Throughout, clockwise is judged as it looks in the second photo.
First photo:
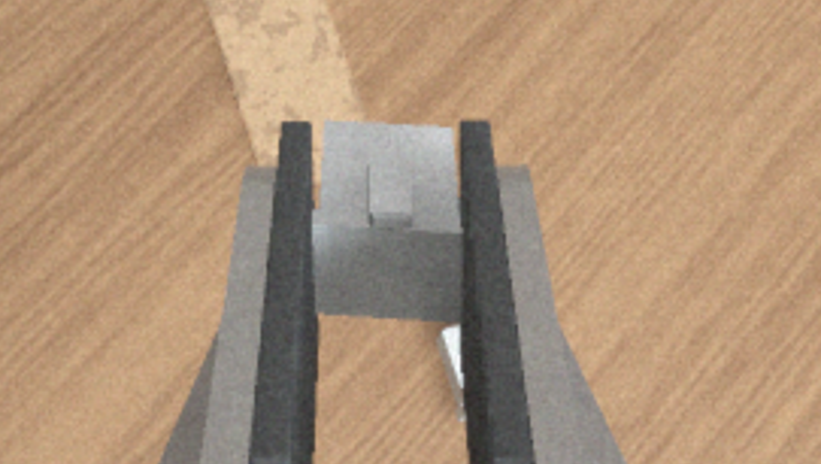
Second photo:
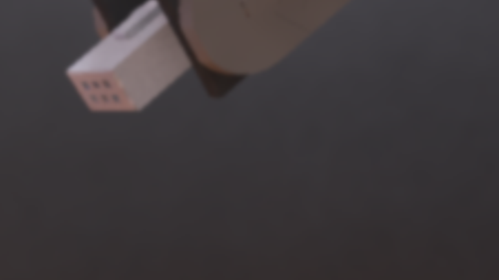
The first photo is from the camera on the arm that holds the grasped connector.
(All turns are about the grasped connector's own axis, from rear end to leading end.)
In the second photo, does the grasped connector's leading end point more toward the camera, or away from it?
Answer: Toward

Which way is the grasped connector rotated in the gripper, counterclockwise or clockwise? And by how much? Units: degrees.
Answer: Counterclockwise, 4.2 degrees

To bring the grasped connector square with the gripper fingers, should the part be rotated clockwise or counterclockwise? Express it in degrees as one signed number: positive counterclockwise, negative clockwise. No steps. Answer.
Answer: -4.2
